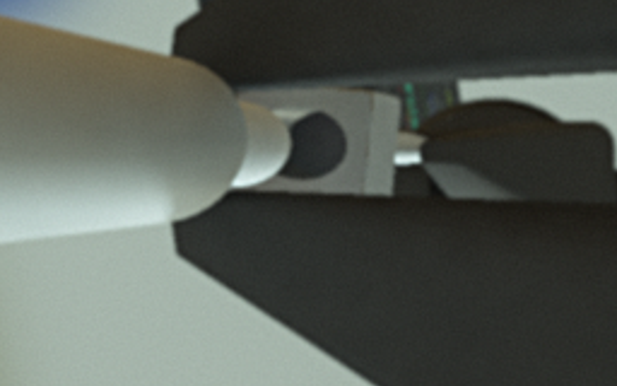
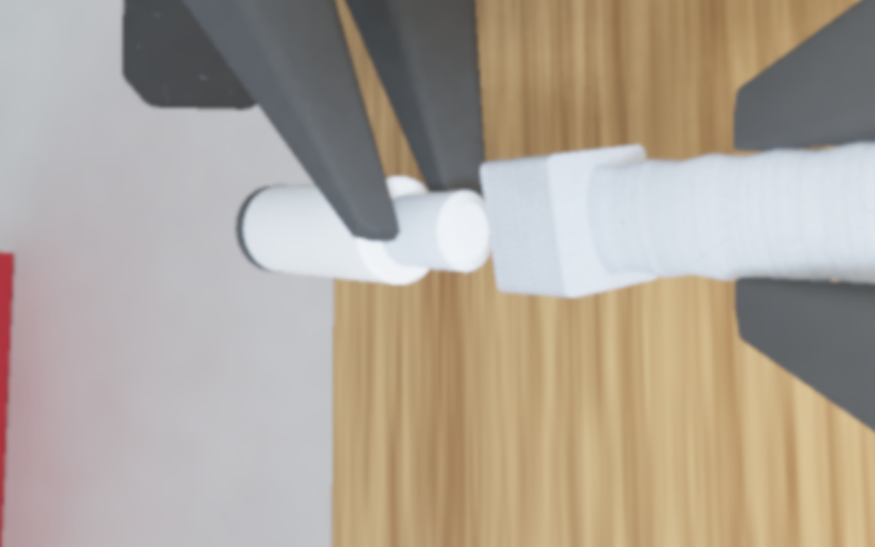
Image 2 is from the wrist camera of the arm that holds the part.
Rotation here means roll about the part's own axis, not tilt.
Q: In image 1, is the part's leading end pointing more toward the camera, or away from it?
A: toward
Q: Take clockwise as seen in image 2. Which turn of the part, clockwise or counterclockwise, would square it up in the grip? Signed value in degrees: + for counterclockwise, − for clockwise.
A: -8
